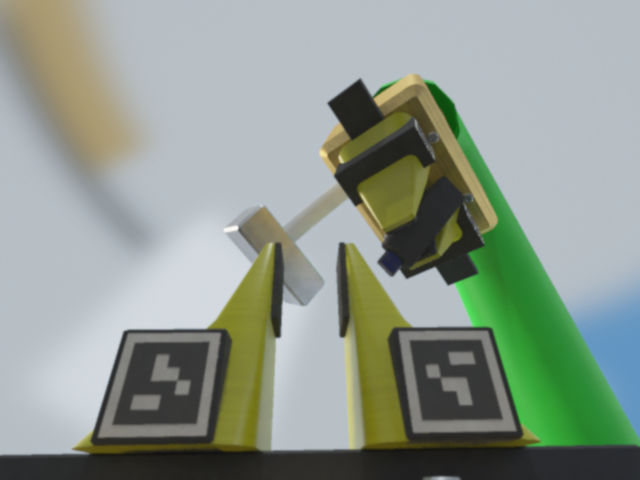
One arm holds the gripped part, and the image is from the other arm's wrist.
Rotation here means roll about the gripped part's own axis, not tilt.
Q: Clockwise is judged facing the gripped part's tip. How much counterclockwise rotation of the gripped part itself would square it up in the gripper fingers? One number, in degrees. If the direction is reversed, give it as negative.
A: -17
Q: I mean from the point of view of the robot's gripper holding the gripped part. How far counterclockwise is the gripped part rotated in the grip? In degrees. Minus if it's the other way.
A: -17
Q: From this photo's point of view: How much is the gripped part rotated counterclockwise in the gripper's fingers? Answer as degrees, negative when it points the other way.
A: +17
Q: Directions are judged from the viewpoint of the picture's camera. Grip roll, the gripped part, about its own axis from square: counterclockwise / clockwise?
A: Counterclockwise
